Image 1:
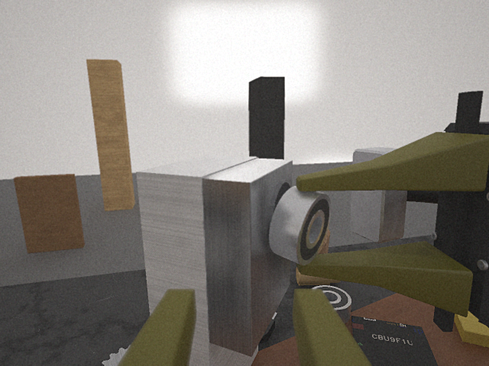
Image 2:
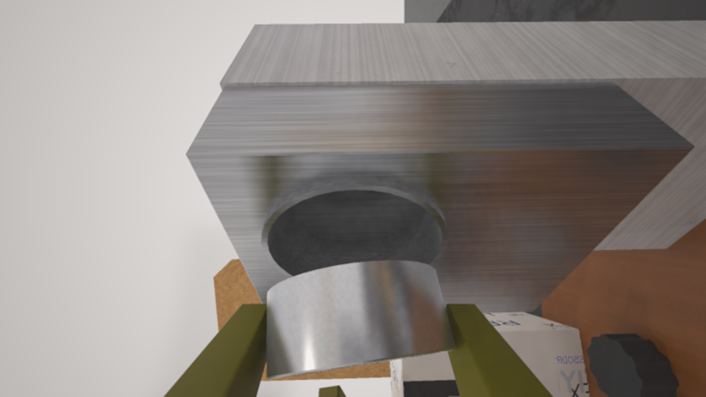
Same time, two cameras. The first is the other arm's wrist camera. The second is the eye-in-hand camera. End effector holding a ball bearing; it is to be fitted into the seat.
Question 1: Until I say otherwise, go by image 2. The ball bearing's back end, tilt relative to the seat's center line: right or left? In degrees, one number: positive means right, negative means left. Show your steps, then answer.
Leading end at (353, 287)
10 mm back along its center line: (359, 334)
If it were straight, that would be at (354, 331)
The difference has a component of 5.1 px right
At about 4.67 px/mm, that's 5.1 / 4.67 = 1.1 mm
Its back end leans asin(1.1 / 10) = 6° that way, so its leading end points left
=> 6
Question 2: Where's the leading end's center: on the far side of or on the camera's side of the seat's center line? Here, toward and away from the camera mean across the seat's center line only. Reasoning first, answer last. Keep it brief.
Image 2: leading end at (353, 287), seat at (355, 249)
Image 1: leading end at (288, 220), seat at (283, 215)
Let g be the gap along the axis, d the offset away from image 2's camera, and s the offset to the right in image 2
s ≈ -0.6 mm
In image 2 it looks 8.7 mm out along the axis: 0.83 g + 0.55 d = 8.7
In image 1 it looks 3.1 mm out along the axis: 0.96 g - 0.25 d + 0.09 s = 3.1
Solving: g = 5.3 mm, d = 7.8 mm
=> far side
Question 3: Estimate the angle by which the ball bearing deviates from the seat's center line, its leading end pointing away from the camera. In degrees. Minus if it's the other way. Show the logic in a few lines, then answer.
If it were straight, the ball bearing would be seen about 63° from end-on
It's seen about 77° from end-on
Its back end leans 77 - 63 = 14° away from the camera, so its leading end points towards the camera
=> -14
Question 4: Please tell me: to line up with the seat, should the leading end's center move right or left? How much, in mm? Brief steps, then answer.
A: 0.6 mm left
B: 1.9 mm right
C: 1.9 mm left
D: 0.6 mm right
Leading end at (353, 287), seat at (355, 249)
Gap along the axis ≈ 5.3 mm
Pushed straight in, it lands at (352, 267)
Its miss has a component of 2.7 px left
Scale that way ≈ 4.23 px/mm
Offset = 2.7 / 4.23 = 0.6 mm
=> D
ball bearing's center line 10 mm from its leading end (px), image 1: (305, 226)
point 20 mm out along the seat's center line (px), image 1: (318, 220)
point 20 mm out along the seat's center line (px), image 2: (357, 342)
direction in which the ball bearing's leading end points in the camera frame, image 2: [-0.14, -0.86, 0.49]
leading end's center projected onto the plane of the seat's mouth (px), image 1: (279, 219)
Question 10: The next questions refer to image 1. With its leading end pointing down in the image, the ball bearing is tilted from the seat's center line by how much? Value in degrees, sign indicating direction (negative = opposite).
-11
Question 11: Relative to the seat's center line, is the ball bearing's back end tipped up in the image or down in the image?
down
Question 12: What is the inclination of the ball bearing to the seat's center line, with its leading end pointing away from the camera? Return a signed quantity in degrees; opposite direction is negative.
11
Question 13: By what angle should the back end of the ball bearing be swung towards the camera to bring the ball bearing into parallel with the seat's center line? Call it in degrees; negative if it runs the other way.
-11
